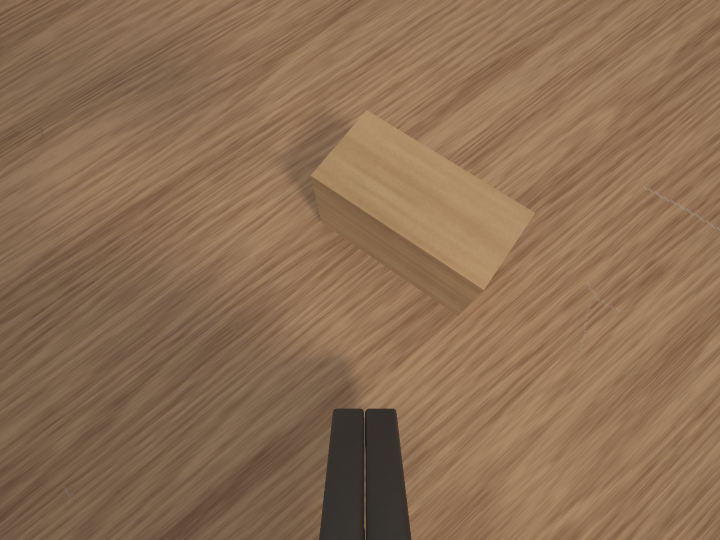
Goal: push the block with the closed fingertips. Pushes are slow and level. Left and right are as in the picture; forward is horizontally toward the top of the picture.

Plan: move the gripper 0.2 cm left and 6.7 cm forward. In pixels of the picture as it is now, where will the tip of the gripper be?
(356, 194)

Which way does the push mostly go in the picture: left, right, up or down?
up

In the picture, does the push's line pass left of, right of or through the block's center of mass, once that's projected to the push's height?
Left of it

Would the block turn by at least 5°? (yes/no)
yes
